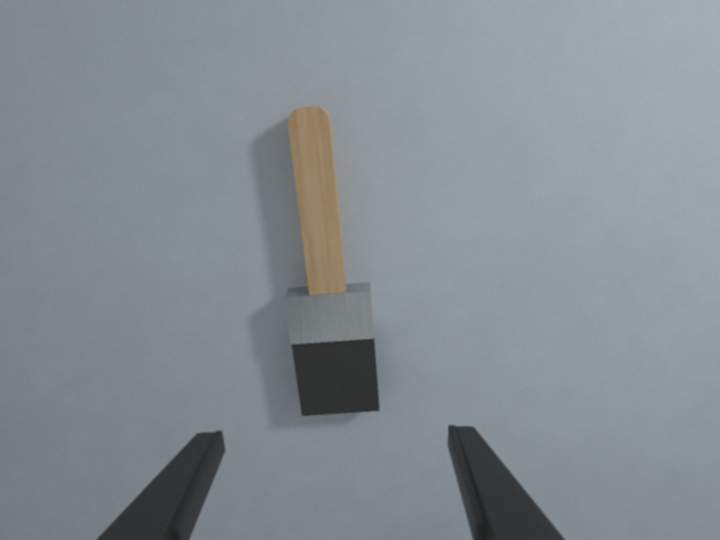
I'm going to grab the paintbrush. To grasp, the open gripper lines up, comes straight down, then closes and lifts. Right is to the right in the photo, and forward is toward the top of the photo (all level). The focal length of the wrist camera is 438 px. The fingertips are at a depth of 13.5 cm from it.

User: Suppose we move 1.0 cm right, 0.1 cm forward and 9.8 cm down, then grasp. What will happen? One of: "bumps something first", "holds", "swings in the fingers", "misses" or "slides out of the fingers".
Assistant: bumps something first

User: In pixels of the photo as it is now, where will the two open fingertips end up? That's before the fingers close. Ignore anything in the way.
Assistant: [298, 308] and [430, 304]
